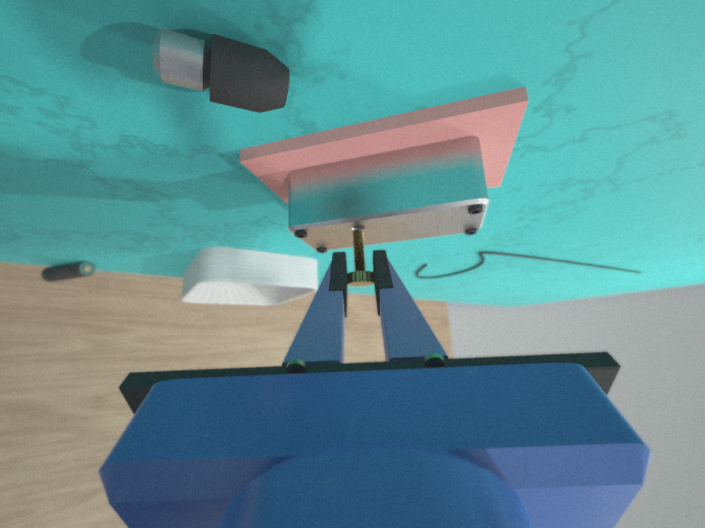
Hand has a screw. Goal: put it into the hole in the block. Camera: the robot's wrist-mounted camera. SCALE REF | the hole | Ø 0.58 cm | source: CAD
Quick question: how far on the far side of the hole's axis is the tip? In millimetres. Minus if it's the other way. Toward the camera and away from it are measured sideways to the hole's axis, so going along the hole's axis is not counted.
0.0
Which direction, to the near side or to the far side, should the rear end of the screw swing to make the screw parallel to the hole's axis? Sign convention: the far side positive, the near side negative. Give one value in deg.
0
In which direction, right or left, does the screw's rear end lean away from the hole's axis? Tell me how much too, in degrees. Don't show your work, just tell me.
0°
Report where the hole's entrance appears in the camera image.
(358, 227)
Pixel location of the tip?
(357, 230)
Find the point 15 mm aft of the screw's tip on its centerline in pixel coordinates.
(359, 262)
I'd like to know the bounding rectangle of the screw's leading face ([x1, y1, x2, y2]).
[352, 228, 363, 232]
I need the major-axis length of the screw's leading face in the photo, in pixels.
11
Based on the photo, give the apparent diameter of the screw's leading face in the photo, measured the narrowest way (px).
4
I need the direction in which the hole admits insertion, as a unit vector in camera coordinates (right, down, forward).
[-0.04, -0.97, 0.25]
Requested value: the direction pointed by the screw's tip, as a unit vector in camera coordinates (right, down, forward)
[-0.05, -0.97, 0.25]
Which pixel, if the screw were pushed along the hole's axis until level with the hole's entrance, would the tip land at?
(357, 227)
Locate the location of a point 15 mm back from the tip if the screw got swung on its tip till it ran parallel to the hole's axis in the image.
(359, 262)
